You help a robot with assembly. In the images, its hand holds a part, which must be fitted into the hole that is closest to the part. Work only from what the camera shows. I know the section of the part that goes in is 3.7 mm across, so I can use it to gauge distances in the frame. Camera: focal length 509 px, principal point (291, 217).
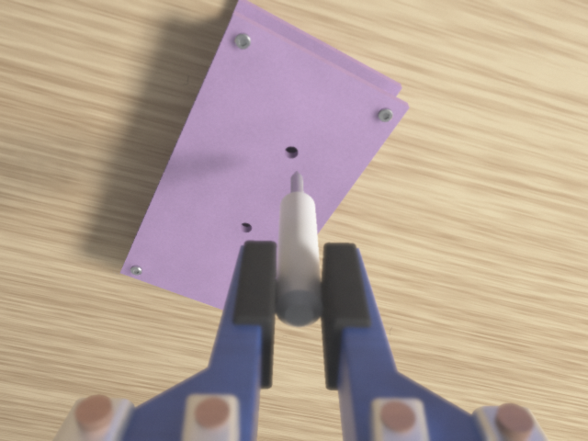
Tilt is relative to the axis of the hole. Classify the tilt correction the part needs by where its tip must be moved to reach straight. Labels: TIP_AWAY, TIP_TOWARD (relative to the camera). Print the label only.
TIP_TOWARD
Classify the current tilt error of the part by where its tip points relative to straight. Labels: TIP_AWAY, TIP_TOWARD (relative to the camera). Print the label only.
TIP_AWAY
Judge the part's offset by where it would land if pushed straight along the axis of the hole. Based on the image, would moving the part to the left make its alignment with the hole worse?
No
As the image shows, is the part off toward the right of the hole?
Yes
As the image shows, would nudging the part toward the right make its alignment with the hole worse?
Yes
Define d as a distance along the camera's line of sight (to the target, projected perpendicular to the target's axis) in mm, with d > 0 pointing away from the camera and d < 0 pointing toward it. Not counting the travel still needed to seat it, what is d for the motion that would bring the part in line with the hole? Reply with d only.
1
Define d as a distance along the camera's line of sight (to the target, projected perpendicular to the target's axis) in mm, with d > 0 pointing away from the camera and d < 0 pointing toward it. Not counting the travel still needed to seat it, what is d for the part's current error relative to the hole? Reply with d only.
-1
